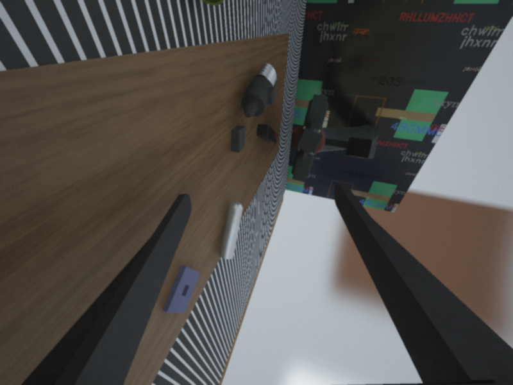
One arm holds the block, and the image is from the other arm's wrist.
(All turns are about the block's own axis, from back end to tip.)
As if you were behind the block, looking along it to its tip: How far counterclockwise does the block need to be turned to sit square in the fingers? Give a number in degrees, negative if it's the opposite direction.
-12
